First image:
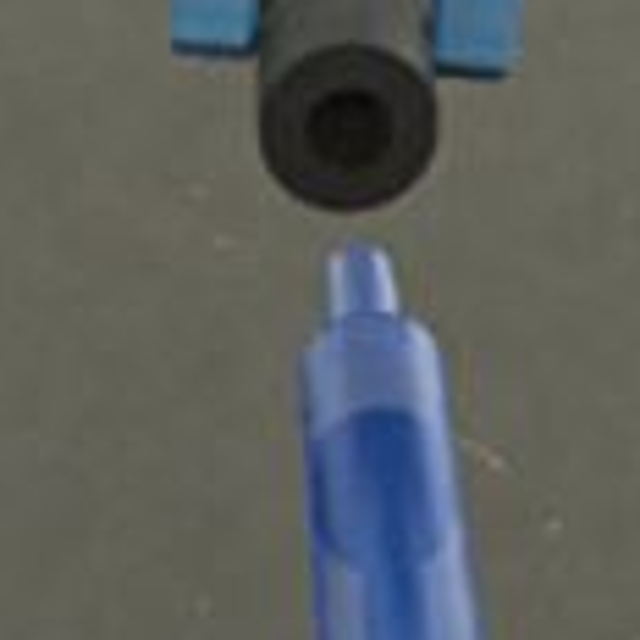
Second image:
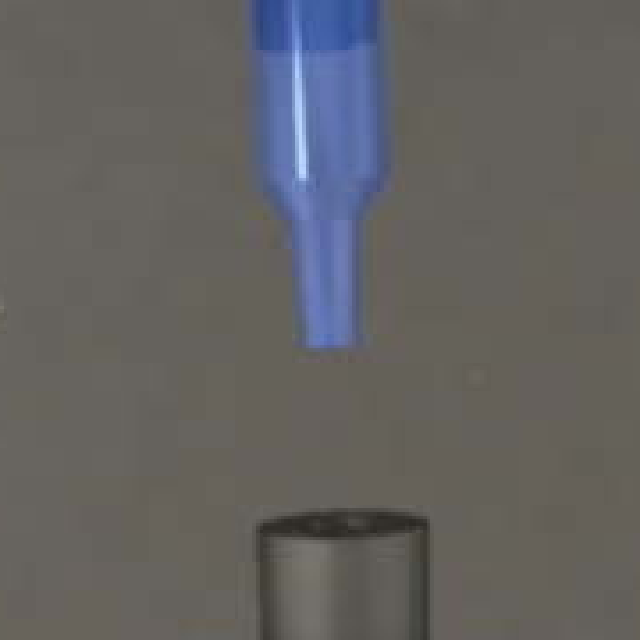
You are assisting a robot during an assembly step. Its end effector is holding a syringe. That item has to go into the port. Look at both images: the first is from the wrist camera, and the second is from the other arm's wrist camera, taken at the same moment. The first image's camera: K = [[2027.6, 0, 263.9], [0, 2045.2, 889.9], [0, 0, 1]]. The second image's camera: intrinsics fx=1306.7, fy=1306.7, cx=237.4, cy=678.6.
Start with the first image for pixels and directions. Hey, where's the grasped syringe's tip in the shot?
(358, 271)
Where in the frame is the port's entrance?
(348, 130)
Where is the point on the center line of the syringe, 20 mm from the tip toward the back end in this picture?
(376, 439)
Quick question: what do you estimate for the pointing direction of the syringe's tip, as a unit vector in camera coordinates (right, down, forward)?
[-0.03, -0.76, 0.65]
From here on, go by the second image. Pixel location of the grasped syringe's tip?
(328, 346)
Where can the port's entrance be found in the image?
(341, 523)
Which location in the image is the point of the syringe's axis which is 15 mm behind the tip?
(320, 148)
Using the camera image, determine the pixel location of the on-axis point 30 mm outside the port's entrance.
(331, 129)
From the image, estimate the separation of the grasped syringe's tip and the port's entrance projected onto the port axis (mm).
14.0
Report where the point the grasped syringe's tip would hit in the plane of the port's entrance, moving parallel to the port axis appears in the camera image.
(333, 517)
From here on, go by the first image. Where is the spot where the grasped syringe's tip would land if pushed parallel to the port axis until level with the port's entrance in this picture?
(350, 170)
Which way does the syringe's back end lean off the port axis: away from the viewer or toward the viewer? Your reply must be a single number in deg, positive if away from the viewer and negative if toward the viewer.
0
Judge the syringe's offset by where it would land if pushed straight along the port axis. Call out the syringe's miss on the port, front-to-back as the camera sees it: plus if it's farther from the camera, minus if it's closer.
+3.3 mm
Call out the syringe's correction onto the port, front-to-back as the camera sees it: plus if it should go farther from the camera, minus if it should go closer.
-3.3 mm
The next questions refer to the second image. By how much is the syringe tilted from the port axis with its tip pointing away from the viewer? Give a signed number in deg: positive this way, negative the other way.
0
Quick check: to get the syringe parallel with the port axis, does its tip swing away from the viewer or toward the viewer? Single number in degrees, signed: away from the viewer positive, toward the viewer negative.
0
